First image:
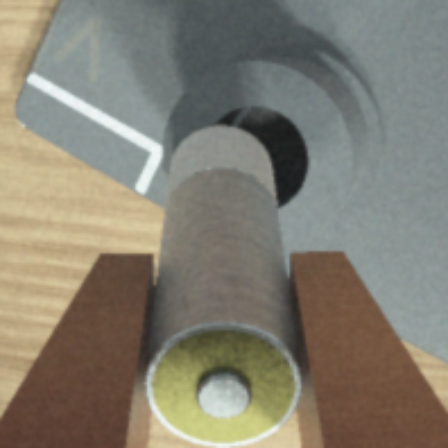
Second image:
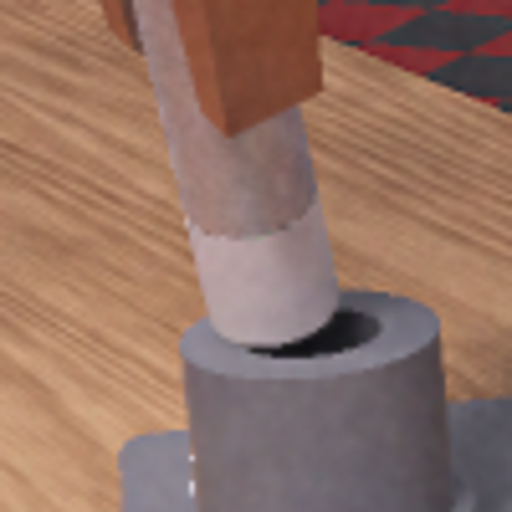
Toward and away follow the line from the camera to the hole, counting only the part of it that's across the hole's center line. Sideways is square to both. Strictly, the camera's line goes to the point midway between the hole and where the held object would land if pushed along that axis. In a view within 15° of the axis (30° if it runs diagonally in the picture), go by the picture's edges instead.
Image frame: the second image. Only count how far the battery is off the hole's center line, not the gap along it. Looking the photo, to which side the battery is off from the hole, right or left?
Left

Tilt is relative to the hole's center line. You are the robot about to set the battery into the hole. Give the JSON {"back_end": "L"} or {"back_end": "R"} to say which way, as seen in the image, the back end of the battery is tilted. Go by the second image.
{"back_end": "L"}

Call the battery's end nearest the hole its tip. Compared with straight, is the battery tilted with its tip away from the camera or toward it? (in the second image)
It's tilted with its tip away from the camera.

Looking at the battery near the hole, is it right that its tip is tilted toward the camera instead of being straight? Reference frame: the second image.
No

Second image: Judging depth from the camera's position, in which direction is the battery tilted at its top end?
Toward the camera's position

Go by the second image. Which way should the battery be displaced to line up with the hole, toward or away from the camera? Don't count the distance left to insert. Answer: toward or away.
toward
